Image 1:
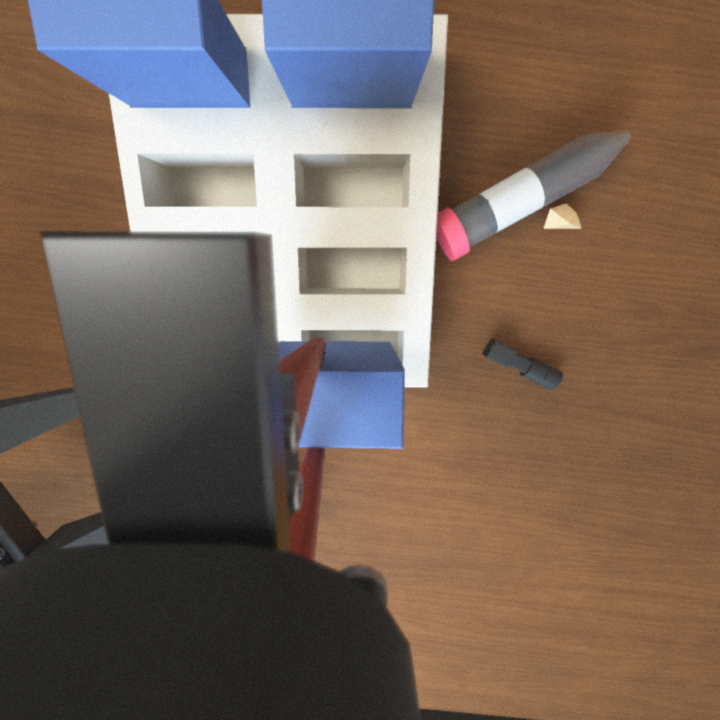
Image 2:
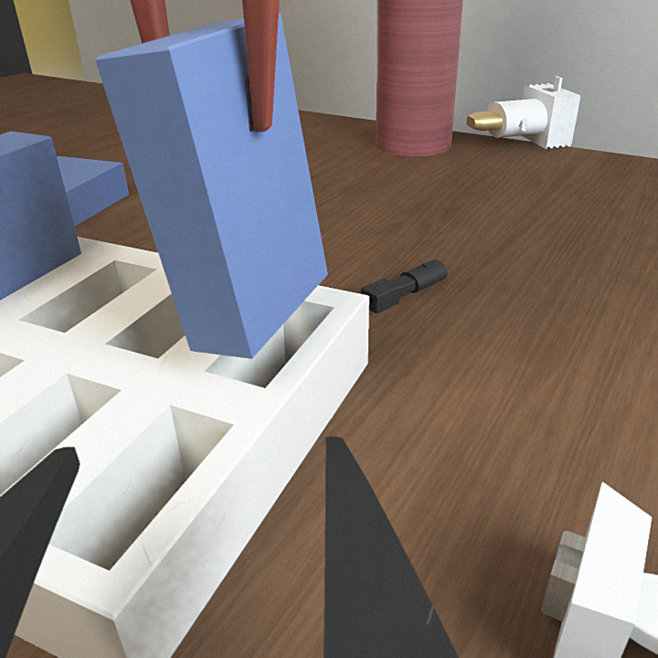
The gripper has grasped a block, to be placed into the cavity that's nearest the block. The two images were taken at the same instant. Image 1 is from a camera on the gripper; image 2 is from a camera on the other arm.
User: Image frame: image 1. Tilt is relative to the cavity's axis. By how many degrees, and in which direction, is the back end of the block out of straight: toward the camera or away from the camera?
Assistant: 8°, toward the camera

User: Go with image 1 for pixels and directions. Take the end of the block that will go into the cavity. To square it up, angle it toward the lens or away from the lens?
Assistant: Toward the lens

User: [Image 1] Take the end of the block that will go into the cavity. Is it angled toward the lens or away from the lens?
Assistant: Away from the lens

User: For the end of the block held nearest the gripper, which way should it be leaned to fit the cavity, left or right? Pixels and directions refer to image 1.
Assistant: right

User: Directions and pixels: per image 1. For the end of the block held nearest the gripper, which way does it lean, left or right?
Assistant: left

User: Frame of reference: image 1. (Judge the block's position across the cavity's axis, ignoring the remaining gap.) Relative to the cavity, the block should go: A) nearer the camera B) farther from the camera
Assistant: A

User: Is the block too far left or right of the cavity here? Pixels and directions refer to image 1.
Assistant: left

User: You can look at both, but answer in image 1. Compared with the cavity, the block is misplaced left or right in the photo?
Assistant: Left
